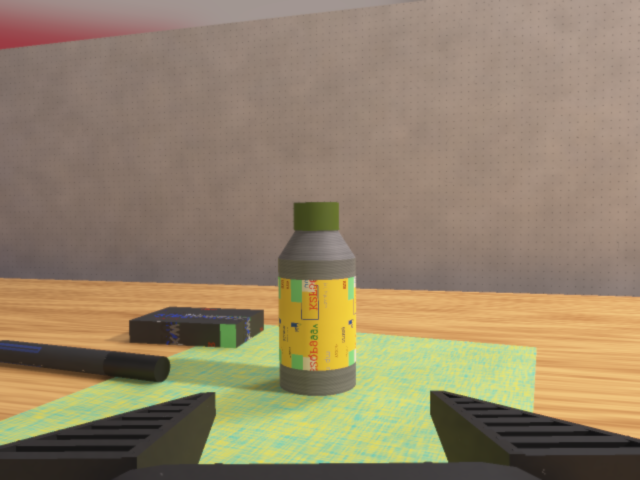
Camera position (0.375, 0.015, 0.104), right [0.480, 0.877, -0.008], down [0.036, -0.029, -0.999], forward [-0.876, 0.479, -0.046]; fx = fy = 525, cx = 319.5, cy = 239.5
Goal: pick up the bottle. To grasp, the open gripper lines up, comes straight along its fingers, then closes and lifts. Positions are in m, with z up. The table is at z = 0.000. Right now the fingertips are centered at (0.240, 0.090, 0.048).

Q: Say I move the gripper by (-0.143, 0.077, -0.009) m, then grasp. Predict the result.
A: It's held firmly, and lifts cleanly.

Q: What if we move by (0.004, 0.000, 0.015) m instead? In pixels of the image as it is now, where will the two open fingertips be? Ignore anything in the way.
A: (218, 355) and (438, 353)

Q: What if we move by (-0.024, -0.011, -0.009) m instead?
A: (162, 412) and (357, 411)

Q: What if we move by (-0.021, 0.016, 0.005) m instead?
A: (242, 363) and (426, 361)

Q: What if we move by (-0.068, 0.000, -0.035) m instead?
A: (167, 437) and (321, 435)

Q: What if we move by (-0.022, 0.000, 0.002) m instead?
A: (195, 376) and (387, 375)

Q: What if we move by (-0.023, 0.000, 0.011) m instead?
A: (193, 350) and (383, 349)

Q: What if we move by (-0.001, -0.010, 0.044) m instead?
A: (176, 258) and (399, 256)
